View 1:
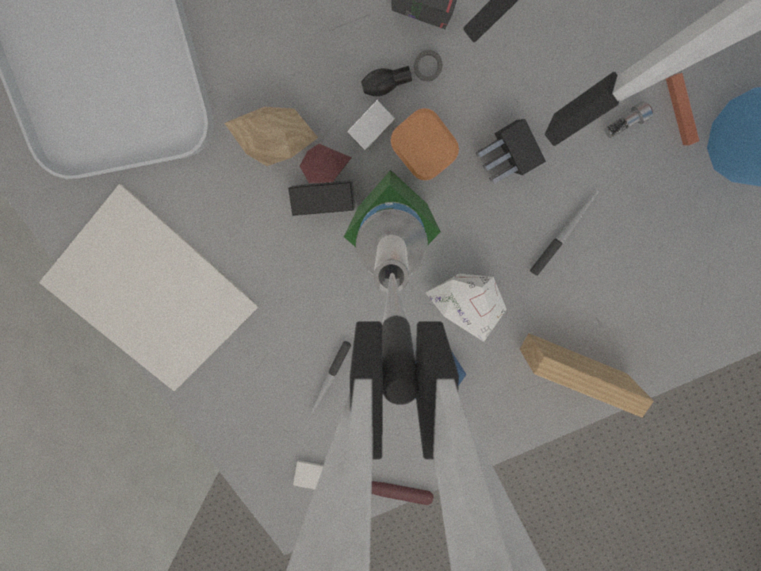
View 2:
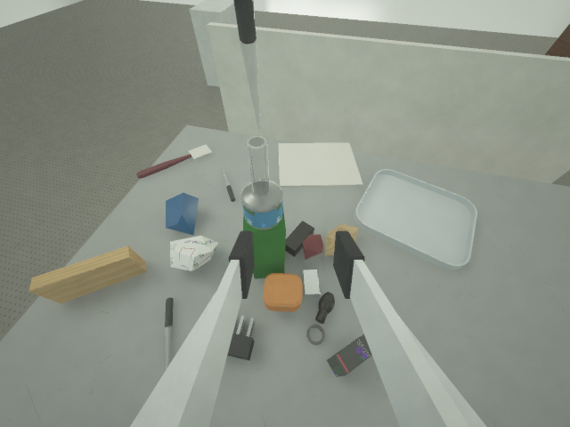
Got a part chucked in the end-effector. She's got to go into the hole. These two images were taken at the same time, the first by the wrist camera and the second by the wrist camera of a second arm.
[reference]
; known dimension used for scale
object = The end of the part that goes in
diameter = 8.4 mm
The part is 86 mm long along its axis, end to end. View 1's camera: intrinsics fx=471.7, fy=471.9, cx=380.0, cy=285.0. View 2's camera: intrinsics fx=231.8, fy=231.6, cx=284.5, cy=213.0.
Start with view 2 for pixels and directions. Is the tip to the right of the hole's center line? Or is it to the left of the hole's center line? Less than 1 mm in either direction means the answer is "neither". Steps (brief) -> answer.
Tip at (259, 129), hole at (256, 141)
Gap along the axis ≈ 12.6 mm
Pushed straight in, it lands at (260, 144)
Its miss has a component of 3.6 px to the right
Scale that way ≈ 1.38 px/mm
Offset = 3.6 / 1.38 = 2.6 mm
So: right

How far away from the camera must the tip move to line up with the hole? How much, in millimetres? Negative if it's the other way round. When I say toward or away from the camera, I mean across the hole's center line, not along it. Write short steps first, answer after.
View 2: tip at (259, 129), hole at (256, 141)
View 1: tip at (392, 275), hole at (391, 276)
Let g be the gap along the axis, d the offset away from view 2's camera, and s the offset to the right in view 2
s ≈ 2.6 mm
In view 2 it looks 8.1 mm out along the axis: 0.81 g + 0.59 d - 0.01 s = 8.1
In view 1 it looks 0.3 mm across the axis (right is positive): -0.64 d - 0.77 s = 0.3
Solving: g = 12.7 mm, d = -3.6 mm
So: 3.6

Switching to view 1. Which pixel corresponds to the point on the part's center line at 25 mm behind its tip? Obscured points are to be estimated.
(393, 297)

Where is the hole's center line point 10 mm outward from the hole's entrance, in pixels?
(391, 283)

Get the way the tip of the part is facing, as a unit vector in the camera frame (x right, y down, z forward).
[0.00, -0.33, 0.94]

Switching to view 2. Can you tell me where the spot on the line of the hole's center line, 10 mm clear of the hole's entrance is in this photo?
(255, 129)

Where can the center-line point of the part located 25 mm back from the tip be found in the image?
(254, 91)

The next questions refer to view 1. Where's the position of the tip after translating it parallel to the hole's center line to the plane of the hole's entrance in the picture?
(392, 266)
